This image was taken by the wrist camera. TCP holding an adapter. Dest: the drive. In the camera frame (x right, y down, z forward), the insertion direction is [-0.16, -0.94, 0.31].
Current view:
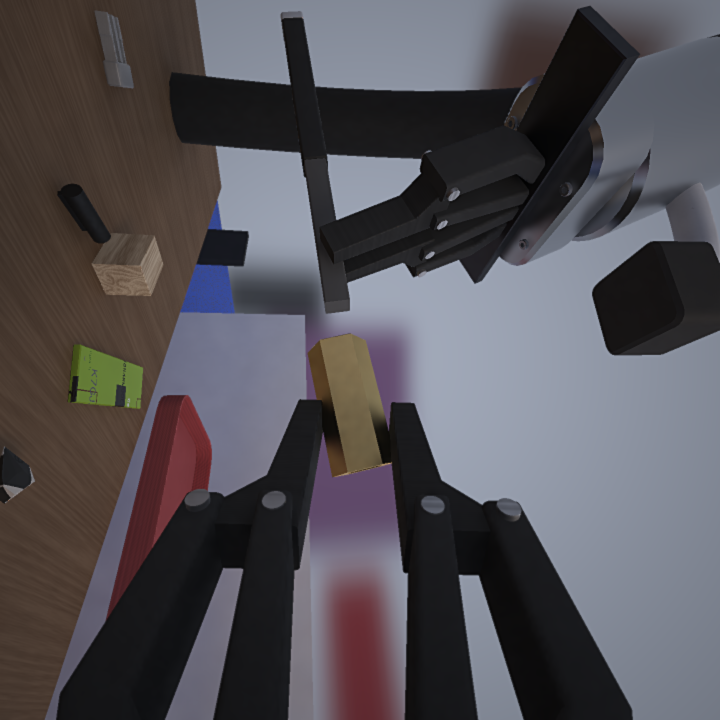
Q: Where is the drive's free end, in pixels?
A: (337, 306)
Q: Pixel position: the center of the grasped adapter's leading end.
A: (336, 345)
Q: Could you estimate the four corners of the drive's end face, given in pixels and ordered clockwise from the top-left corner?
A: (324, 302), (350, 299), (349, 310), (325, 314)
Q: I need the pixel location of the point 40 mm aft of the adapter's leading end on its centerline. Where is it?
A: (364, 467)
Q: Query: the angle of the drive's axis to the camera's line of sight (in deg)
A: 63°
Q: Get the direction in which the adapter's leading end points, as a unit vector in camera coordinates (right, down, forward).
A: [-0.23, -0.92, 0.31]
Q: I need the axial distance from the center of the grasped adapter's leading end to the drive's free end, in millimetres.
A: 19.6 mm
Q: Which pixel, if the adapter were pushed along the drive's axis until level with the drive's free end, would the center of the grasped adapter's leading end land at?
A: (328, 293)
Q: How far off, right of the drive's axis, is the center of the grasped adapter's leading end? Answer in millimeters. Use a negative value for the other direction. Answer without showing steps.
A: -2.5
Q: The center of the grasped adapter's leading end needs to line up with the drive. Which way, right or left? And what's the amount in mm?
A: Right, 2.5 mm
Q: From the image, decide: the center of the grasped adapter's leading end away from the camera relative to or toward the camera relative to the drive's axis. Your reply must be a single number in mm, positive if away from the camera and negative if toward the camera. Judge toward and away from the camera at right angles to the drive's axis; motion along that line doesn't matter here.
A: -10.8
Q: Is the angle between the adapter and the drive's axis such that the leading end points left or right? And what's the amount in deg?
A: Left, 4°
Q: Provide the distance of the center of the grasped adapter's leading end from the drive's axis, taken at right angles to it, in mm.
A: 11.1 mm
